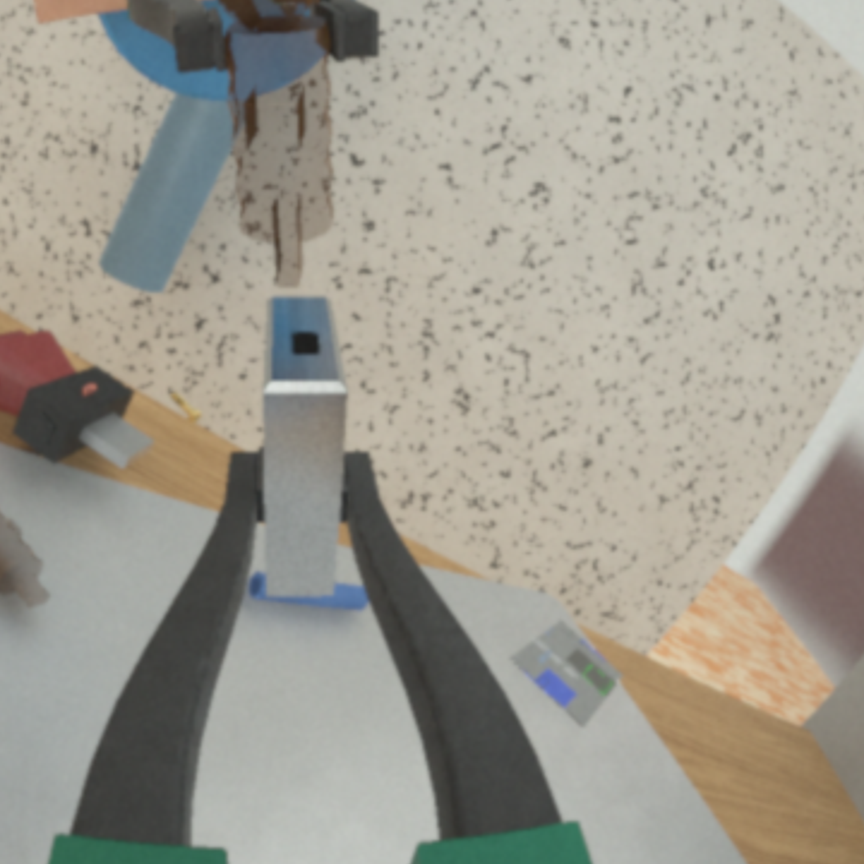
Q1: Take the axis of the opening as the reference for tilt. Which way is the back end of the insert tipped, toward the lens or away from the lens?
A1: Toward the lens

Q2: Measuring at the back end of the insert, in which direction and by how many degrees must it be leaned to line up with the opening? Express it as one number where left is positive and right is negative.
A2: -3°

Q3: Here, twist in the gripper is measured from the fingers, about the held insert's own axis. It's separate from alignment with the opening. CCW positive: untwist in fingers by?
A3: +16°

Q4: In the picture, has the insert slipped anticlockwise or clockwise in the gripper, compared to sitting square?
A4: clockwise

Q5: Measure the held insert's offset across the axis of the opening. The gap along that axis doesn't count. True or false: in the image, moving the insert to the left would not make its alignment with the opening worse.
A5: False

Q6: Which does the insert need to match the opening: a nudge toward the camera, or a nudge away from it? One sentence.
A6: It needs a nudge toward the camera.

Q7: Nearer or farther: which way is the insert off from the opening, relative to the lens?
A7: Farther

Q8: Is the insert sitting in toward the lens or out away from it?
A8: out
